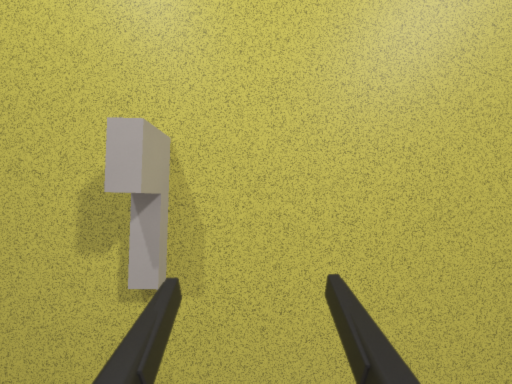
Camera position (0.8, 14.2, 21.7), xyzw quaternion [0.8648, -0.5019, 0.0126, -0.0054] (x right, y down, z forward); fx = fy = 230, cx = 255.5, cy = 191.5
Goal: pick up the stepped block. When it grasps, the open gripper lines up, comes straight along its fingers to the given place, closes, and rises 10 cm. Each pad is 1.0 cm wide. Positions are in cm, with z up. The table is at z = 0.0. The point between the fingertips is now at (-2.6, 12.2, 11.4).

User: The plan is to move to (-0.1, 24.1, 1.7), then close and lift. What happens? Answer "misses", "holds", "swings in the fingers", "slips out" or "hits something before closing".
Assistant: holds

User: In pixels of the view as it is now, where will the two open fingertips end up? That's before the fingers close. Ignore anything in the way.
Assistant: (110, 150) and (185, 149)
